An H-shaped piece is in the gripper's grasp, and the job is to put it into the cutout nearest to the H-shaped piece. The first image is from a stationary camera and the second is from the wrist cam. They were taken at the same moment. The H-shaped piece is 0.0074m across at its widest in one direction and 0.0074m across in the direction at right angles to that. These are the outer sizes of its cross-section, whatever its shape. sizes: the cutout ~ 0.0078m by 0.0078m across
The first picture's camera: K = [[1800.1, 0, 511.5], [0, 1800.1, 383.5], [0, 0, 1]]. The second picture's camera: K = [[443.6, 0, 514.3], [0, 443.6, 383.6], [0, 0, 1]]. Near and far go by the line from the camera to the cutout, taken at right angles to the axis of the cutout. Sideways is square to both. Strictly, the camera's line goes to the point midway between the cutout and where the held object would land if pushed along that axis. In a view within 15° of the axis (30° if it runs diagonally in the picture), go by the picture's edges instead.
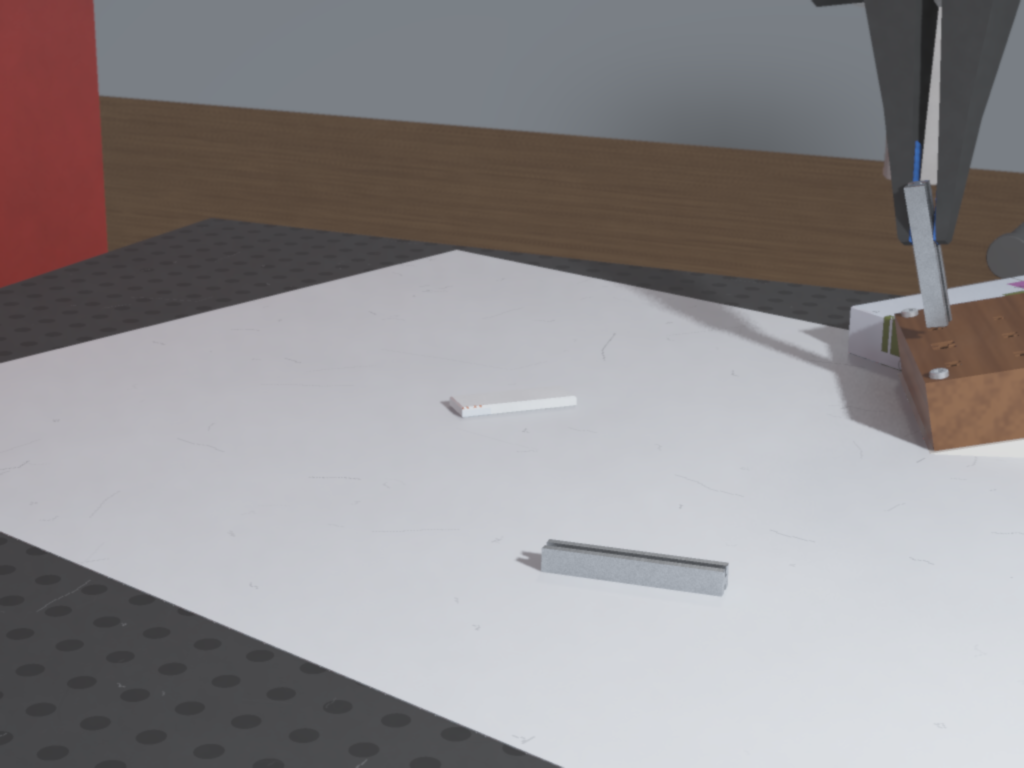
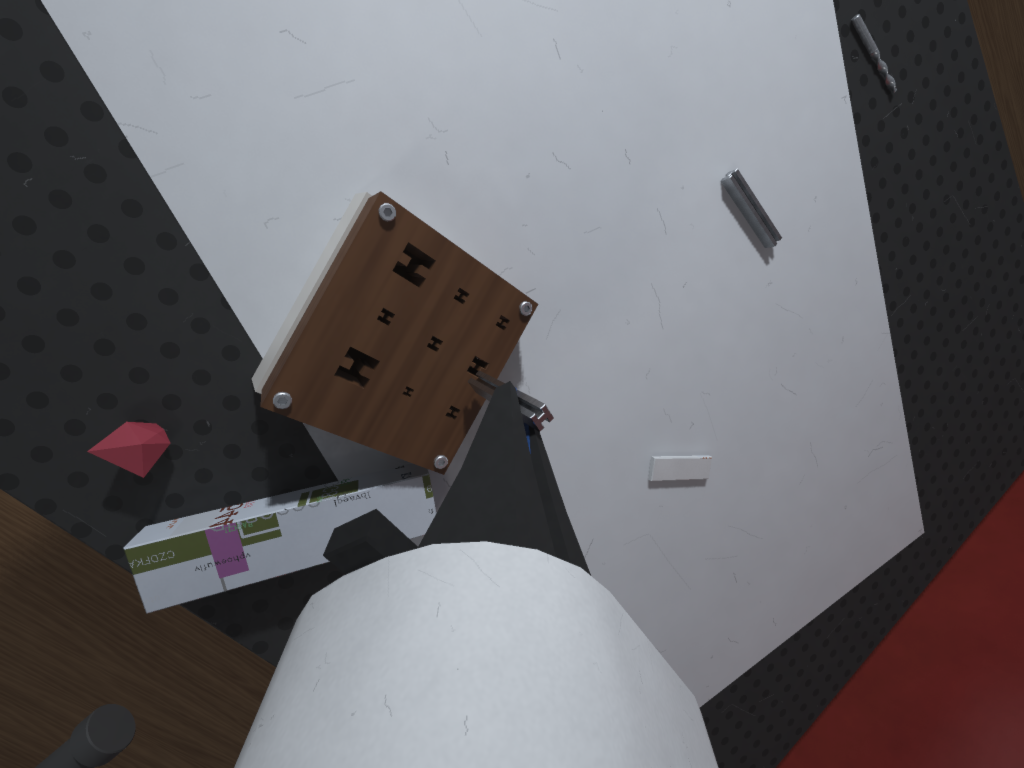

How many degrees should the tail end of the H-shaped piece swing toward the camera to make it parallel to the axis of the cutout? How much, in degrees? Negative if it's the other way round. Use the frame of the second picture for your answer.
1.8

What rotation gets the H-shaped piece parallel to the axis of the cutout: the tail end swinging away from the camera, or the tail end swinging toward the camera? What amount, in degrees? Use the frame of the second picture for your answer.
Toward, 1.8°

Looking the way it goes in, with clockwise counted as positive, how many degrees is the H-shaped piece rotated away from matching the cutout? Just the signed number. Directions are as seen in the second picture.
+22.7

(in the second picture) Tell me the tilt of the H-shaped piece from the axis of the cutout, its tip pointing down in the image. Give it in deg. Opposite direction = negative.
1.1

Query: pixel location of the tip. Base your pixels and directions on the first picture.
[939, 324]

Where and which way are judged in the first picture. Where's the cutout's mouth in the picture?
[943, 345]

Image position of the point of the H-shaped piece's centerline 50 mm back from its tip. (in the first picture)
[918, 192]

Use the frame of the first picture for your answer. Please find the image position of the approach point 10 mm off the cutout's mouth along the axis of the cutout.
[940, 319]

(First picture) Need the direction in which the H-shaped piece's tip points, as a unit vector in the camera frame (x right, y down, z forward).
[0.22, 0.93, 0.29]

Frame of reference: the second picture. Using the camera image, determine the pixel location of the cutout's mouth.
[477, 367]

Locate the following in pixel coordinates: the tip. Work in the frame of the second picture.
[477, 381]

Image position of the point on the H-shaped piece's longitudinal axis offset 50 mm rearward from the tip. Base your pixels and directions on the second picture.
[537, 415]

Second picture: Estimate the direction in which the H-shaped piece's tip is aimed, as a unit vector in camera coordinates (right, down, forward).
[-0.50, -0.25, 0.83]

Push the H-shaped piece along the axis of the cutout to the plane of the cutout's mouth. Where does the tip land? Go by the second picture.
[471, 378]

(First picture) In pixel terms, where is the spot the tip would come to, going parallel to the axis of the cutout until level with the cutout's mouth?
[941, 341]

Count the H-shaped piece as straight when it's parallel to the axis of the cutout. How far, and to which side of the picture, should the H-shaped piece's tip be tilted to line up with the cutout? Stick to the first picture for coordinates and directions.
1.7° to the left

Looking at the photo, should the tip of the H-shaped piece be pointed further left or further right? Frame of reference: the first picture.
It should be pointed further left.
